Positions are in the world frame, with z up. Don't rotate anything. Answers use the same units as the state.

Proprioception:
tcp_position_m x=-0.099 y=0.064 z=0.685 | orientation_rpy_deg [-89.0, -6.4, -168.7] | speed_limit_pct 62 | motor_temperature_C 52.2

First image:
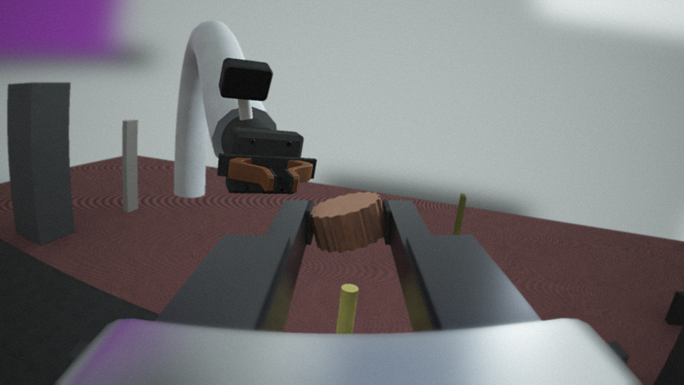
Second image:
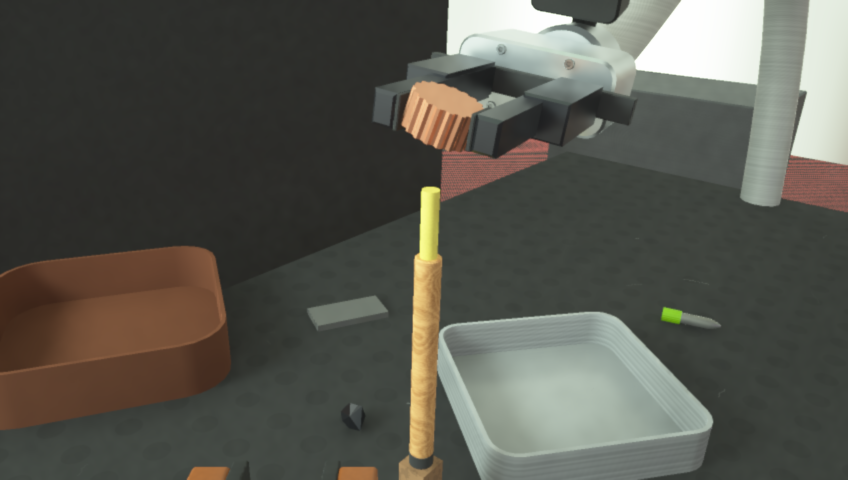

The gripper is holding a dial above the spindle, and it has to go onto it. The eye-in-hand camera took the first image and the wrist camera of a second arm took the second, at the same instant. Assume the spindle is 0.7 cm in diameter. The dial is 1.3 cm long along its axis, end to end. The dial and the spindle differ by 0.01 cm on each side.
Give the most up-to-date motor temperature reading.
52.2 C
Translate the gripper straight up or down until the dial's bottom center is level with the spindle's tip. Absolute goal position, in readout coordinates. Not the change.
x=-0.099 y=0.064 z=0.663
